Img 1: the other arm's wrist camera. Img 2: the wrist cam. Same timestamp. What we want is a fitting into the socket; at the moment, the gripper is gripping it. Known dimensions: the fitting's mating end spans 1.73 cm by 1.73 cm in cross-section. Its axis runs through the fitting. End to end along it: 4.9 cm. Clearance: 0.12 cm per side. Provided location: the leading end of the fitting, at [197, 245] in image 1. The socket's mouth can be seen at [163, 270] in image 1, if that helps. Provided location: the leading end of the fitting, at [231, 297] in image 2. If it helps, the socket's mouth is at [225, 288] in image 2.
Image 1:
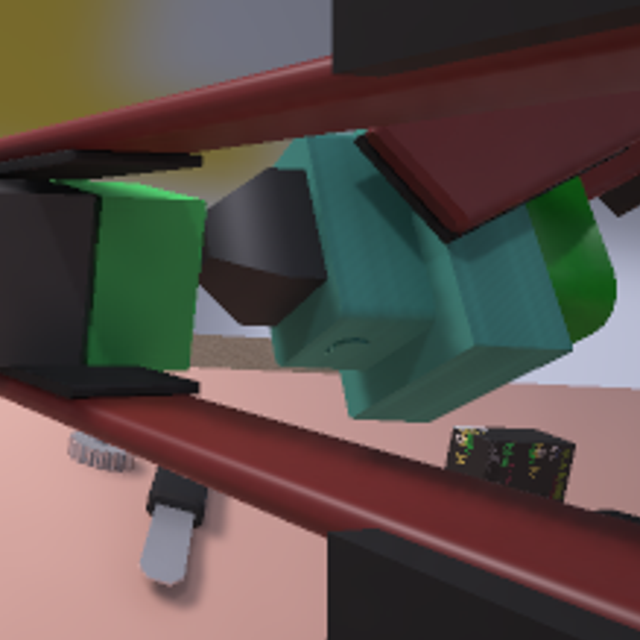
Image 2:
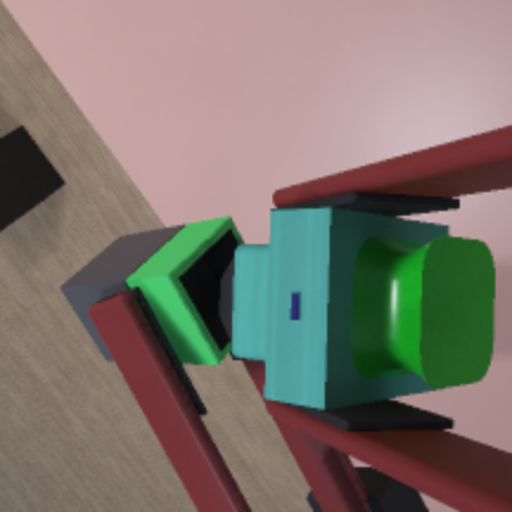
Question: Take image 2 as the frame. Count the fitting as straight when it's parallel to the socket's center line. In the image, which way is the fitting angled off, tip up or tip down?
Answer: Tip up

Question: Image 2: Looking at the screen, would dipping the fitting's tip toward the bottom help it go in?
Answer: Yes

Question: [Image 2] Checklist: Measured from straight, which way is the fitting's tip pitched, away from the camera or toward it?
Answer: The tip is pitched 3° toward the camera.
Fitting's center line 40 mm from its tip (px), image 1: [472, 259]
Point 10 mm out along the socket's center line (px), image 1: [227, 273]
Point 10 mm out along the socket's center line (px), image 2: [259, 286]
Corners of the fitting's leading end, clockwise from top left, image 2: [220, 280], [243, 280], [242, 315], [219, 315]
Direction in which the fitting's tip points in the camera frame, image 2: [-0.69, -0.01, 0.73]
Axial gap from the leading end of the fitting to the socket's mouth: 5.0 mm
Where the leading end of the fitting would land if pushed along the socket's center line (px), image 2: [215, 298]
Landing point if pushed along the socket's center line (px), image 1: [165, 244]

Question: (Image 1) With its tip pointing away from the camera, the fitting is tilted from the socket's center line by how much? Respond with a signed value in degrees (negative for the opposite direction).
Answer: +6

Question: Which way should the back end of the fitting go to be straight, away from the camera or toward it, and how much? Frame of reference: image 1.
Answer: Away from the camera, 6 degrees.
